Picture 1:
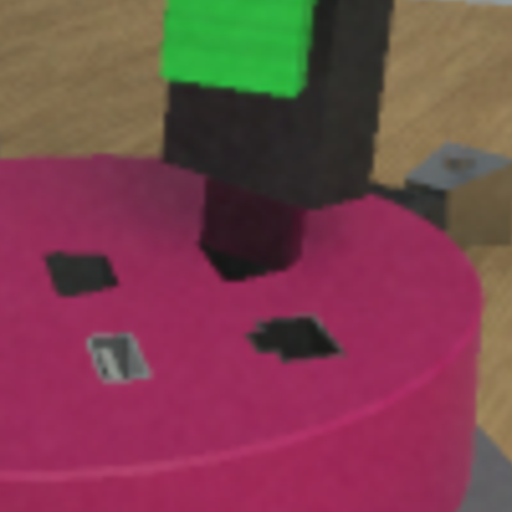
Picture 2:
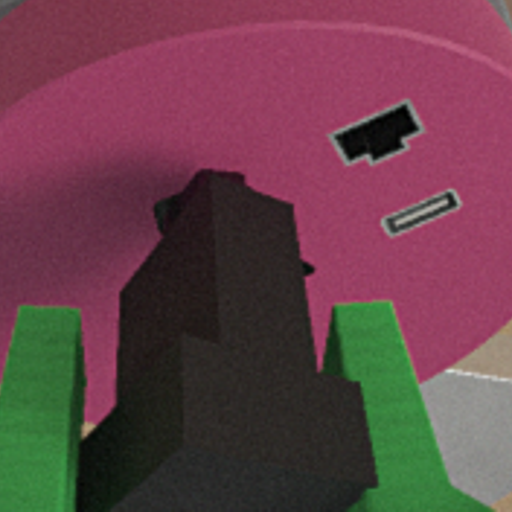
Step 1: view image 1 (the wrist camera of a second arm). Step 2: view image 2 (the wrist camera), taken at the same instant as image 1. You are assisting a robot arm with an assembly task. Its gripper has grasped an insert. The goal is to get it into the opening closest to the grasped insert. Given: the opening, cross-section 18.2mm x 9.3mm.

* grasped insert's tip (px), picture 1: (255, 254)
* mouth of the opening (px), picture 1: (239, 258)
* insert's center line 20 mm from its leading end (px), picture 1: (269, 120)
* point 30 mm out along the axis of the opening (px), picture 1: (239, 55)
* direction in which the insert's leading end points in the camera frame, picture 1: [-0.12, 0.97, 0.23]
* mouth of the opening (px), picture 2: (202, 205)
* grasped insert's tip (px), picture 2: (201, 199)
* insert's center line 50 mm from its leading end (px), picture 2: (212, 474)
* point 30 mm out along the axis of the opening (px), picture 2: (221, 363)
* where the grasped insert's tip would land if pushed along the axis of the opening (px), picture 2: (200, 195)
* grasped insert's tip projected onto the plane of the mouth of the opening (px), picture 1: (255, 258)
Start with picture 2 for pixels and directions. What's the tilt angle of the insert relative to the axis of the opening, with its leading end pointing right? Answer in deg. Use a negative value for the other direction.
+3
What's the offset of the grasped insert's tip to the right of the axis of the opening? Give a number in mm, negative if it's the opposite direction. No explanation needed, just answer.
0
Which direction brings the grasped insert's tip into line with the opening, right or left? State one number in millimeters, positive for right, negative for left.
0
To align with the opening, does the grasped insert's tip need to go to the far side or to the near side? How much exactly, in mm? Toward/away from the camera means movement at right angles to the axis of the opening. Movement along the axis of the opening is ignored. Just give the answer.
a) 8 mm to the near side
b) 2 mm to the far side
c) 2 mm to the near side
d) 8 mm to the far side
b
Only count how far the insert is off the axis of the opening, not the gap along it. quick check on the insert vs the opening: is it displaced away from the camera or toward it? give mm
toward the camera, 2 mm
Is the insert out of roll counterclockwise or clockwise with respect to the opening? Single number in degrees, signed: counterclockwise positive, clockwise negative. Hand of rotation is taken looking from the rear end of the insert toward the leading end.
+35
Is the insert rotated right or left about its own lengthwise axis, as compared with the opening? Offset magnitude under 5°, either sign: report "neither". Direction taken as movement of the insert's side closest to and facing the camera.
left
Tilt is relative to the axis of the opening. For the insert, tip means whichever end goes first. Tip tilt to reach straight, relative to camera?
5° toward the camera.
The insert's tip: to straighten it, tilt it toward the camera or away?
Toward, by 5°.
